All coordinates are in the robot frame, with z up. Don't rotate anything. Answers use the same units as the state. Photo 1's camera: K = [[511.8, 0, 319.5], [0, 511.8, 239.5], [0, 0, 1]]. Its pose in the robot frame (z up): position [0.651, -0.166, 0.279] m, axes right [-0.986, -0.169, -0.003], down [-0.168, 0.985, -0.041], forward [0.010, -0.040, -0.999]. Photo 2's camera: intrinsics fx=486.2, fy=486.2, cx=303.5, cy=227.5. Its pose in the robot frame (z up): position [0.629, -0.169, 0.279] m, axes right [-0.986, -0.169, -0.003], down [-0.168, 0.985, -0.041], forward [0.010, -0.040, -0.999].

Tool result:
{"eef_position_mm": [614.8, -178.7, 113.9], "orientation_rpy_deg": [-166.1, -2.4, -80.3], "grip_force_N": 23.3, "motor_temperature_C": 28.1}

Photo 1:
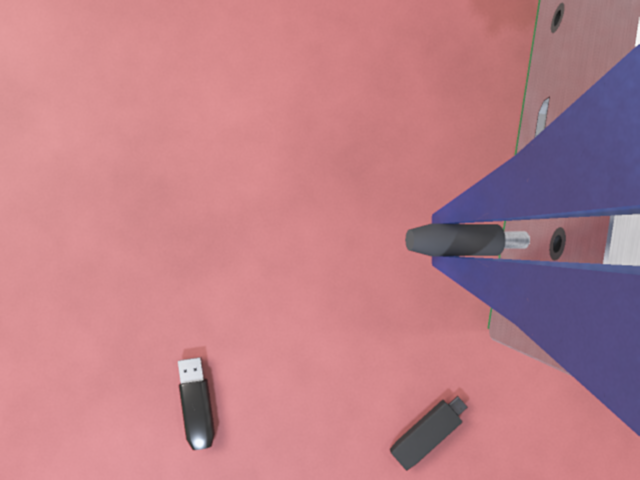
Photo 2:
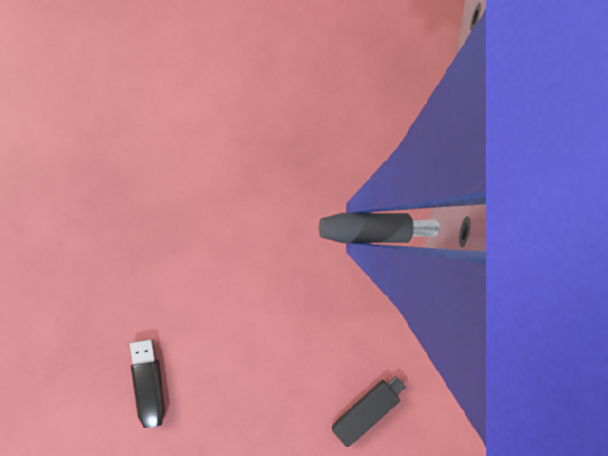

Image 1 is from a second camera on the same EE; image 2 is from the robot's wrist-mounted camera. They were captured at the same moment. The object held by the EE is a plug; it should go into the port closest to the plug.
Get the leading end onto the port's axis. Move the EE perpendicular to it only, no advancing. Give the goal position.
[614.8, -178.7, 117.5]
